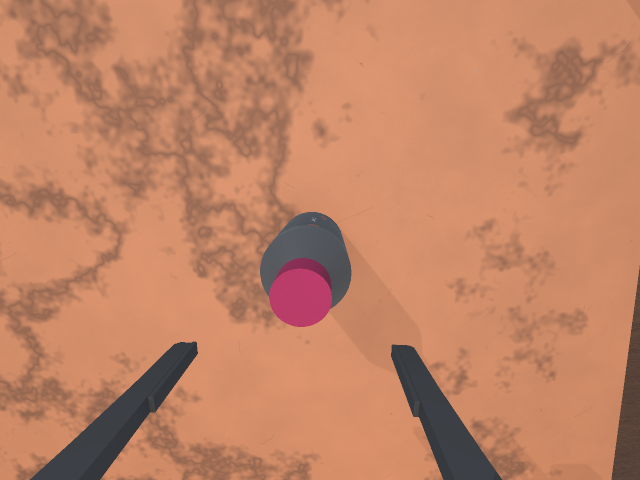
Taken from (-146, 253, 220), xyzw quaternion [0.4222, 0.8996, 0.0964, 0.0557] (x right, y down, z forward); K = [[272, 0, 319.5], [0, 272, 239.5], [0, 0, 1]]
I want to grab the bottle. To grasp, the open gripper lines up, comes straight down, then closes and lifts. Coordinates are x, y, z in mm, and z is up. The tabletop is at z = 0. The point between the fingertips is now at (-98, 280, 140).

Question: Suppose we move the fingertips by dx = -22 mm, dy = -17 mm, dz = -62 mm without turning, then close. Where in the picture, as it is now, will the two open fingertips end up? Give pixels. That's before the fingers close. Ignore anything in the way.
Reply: (247, 230) and (368, 231)

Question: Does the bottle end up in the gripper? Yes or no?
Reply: No

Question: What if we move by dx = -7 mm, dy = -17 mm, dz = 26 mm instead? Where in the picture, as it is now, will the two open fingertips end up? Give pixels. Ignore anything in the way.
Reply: (100, 352) and (385, 356)

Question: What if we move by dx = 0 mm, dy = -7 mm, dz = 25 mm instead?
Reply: (123, 394) and (393, 399)

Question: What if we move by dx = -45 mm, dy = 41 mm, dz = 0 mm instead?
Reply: (380, 325) and (582, 327)

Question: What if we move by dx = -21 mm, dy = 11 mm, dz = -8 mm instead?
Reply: (266, 310) and (449, 312)
